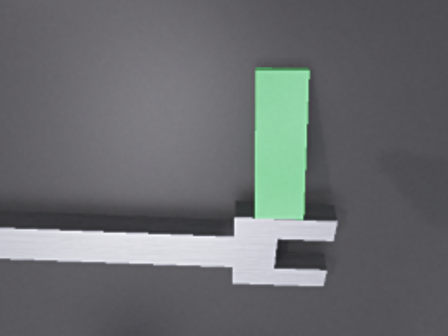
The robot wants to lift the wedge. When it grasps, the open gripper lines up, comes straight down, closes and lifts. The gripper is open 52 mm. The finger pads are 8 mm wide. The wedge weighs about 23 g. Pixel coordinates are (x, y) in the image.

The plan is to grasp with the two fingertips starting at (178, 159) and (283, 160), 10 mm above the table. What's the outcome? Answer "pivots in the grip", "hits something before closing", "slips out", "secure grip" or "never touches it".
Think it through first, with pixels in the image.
Way in: a finger hits the wedge at (287, 184).
Answer: hits something before closing
